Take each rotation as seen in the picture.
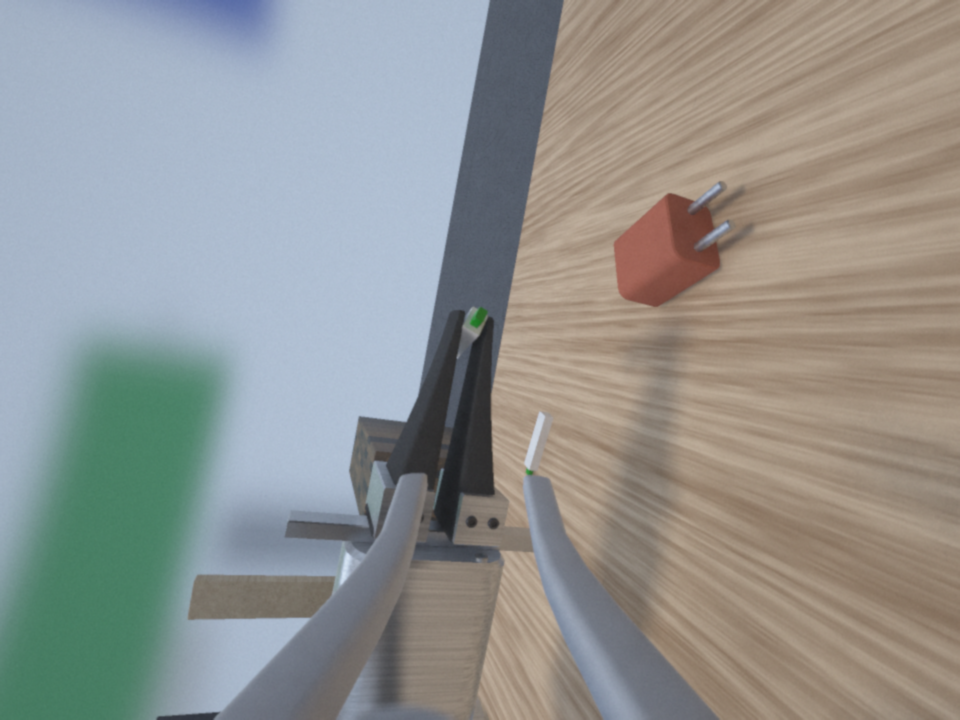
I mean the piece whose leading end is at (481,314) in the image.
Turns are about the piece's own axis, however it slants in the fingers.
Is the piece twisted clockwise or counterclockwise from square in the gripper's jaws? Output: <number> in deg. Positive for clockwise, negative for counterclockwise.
+21

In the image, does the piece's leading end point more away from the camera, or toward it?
Toward
